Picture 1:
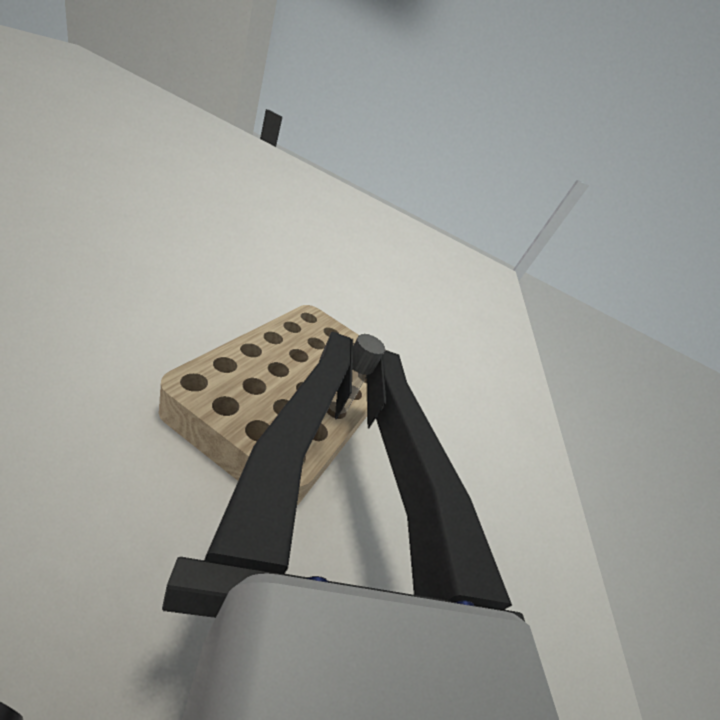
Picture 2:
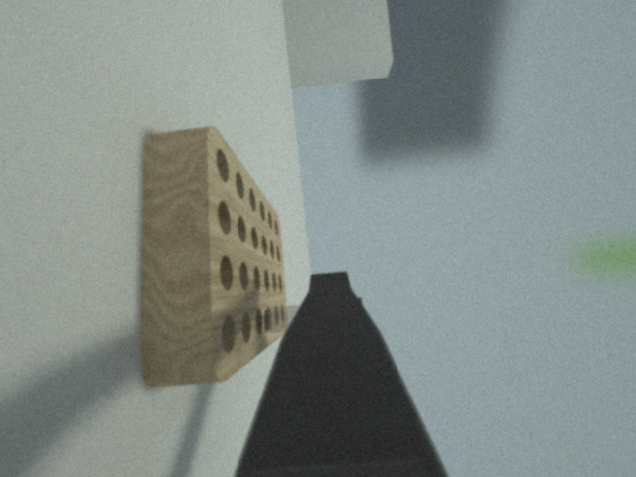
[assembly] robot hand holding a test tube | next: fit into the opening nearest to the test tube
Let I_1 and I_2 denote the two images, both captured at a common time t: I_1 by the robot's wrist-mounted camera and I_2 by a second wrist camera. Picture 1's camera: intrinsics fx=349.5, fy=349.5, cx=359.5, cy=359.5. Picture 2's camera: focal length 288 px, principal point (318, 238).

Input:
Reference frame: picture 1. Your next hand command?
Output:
It's lined up and straight, so push it straight in.
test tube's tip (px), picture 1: (337, 406)
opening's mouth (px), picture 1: (335, 410)
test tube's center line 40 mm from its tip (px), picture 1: (369, 346)
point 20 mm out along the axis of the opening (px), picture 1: (349, 382)
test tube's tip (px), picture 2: (266, 320)
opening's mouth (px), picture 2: (259, 321)
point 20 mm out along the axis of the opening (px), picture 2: (304, 317)
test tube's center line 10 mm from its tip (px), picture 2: (289, 318)
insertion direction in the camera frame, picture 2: [-0.99, 0.11, 0.04]
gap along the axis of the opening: 3 mm
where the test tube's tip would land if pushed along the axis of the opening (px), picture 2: (259, 321)
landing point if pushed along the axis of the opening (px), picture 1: (335, 410)
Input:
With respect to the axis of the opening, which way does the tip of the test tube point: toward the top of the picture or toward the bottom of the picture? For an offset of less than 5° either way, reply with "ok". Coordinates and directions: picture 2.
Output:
ok
